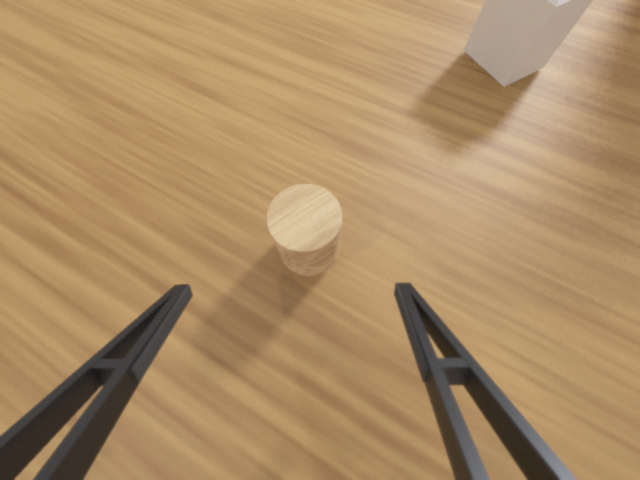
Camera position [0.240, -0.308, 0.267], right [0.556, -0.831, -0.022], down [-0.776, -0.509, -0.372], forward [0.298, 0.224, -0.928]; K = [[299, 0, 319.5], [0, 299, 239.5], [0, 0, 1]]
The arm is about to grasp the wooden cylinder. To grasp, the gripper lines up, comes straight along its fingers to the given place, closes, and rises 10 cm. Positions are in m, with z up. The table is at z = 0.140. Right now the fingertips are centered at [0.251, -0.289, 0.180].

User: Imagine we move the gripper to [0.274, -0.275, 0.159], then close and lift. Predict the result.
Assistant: It's held firmly, and lifts cleanly.

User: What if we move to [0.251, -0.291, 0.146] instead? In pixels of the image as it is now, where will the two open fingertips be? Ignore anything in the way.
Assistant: [231, 311] and [382, 310]

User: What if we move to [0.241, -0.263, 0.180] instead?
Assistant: [107, 270] and [302, 268]

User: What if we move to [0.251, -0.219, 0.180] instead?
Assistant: [45, 180] and [215, 178]

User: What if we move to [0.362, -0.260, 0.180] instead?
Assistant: [318, 39] and [459, 36]

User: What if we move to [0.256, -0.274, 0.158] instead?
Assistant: [197, 268] and [354, 267]

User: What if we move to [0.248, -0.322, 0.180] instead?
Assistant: [275, 363] and [499, 362]
